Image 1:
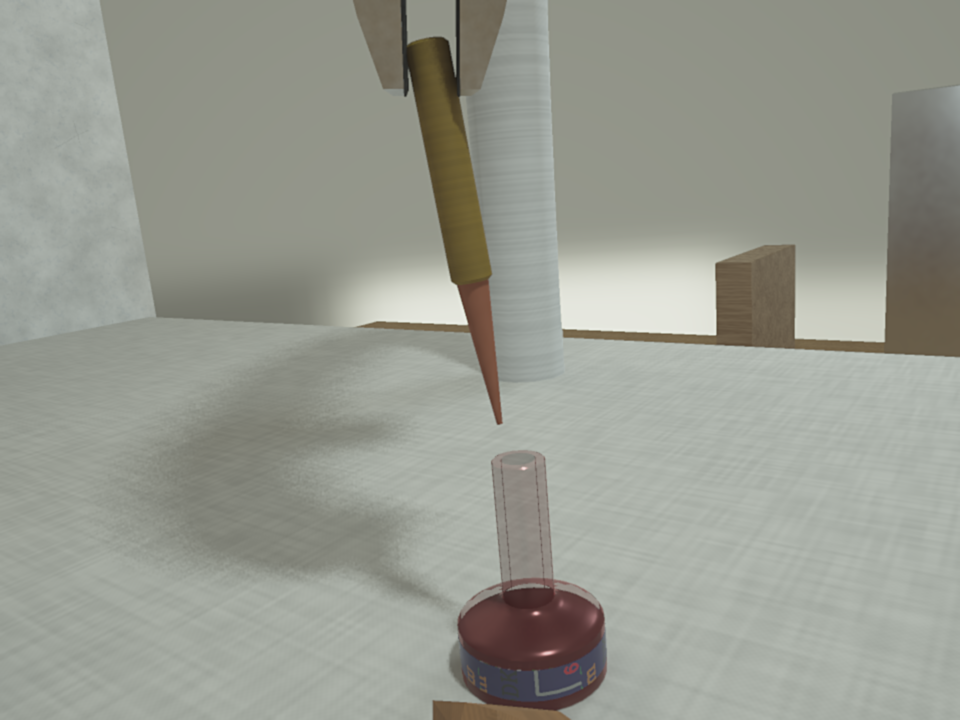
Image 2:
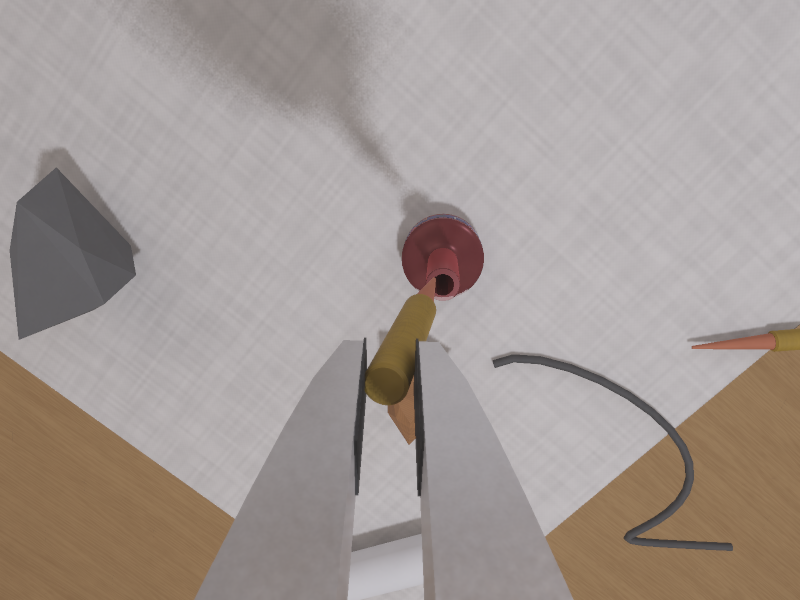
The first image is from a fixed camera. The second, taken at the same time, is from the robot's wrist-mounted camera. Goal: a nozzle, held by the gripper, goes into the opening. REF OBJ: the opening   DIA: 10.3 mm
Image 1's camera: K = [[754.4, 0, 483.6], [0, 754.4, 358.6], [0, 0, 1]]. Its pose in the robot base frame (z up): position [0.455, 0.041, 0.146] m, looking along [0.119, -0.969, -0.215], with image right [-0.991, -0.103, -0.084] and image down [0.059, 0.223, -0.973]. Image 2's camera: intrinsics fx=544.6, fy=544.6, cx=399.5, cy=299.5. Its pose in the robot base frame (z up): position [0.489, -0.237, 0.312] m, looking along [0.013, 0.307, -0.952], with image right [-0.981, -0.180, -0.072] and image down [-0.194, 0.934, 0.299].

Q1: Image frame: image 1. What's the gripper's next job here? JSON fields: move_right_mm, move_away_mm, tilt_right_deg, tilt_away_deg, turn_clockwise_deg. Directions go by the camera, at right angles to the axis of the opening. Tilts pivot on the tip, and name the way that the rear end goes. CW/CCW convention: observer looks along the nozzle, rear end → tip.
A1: {"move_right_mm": 4.6, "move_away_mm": -4.7, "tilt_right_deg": 6, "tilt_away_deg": 0, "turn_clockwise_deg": 0}
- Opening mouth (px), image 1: (518, 458)
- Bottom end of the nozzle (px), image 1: (499, 423)
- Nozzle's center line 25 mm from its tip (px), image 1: (484, 343)
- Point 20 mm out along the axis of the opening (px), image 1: (512, 393)
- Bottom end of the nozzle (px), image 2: (433, 279)
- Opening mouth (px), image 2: (442, 284)
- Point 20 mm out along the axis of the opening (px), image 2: (443, 297)
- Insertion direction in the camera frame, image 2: [0.07, -0.30, 0.95]
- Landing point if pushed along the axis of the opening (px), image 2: (434, 274)
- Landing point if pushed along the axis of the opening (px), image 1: (502, 454)
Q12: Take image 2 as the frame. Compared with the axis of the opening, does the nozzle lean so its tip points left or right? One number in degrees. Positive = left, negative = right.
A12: -6
